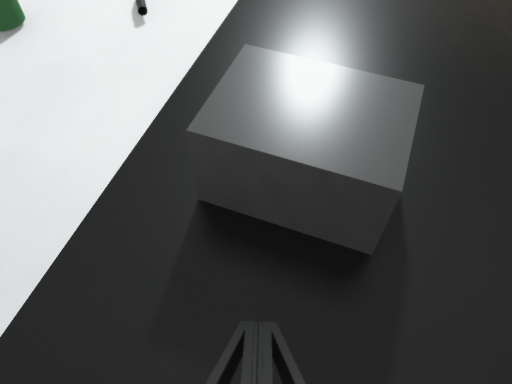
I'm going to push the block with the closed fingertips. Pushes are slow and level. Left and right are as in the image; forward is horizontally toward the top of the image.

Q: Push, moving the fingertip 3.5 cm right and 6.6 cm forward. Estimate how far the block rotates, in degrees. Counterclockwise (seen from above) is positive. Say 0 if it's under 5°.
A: 17

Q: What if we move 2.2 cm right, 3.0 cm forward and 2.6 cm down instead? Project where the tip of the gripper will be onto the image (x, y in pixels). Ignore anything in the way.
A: (316, 274)

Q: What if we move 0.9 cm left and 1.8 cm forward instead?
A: (230, 274)

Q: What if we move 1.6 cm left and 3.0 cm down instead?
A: (211, 362)

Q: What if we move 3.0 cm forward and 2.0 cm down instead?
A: (257, 268)
